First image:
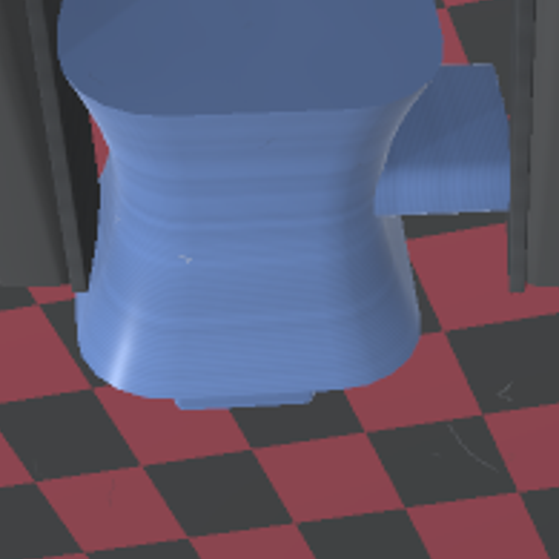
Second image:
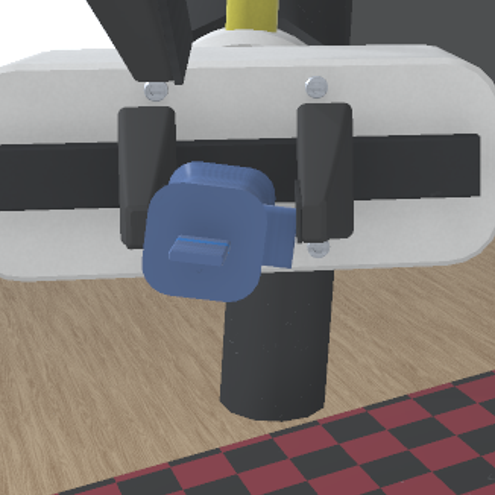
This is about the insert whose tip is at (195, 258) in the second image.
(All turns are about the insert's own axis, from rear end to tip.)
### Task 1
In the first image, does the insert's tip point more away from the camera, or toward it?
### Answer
away
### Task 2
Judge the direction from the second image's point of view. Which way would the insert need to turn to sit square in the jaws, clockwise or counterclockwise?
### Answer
counterclockwise
